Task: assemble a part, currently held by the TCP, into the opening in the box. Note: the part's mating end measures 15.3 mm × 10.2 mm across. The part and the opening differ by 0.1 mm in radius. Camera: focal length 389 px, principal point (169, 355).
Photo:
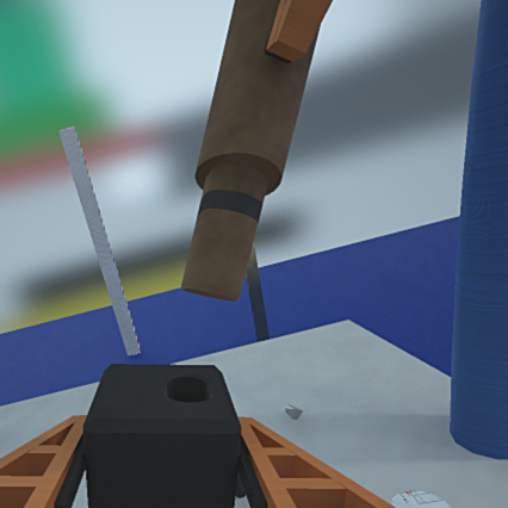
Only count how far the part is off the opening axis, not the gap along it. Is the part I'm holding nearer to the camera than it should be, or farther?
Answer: It's nearer than it should be.
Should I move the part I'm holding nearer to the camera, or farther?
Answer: I should move it farther.
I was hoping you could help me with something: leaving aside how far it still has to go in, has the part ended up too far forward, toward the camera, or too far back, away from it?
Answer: forward
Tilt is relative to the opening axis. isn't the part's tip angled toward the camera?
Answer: yes
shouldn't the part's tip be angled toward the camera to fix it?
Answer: no
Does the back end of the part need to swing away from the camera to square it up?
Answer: No
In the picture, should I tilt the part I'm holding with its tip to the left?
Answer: No
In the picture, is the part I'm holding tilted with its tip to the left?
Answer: Yes
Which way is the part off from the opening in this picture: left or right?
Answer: right
